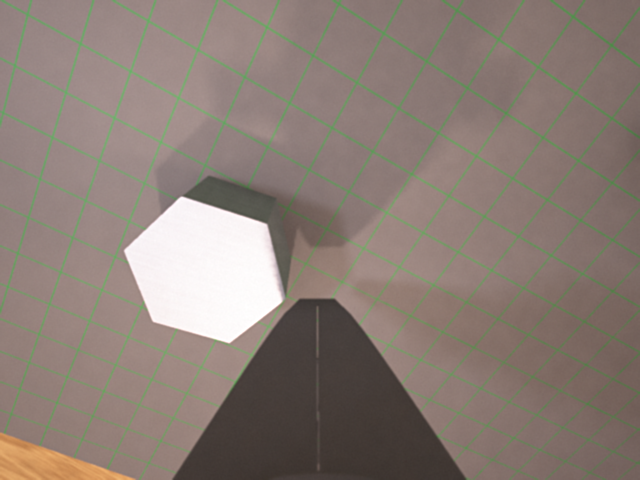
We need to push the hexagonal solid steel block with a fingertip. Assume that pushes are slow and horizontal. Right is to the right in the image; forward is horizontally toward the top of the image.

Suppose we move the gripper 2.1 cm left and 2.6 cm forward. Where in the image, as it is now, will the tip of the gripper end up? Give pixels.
(269, 254)

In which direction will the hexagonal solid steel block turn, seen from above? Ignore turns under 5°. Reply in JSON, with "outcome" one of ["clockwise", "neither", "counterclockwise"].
{"outcome": "counterclockwise"}

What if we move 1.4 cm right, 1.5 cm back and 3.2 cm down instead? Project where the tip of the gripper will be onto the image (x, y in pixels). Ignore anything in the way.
(342, 298)

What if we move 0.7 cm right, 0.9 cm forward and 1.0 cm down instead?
(331, 277)

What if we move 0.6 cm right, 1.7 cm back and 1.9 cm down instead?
(328, 313)
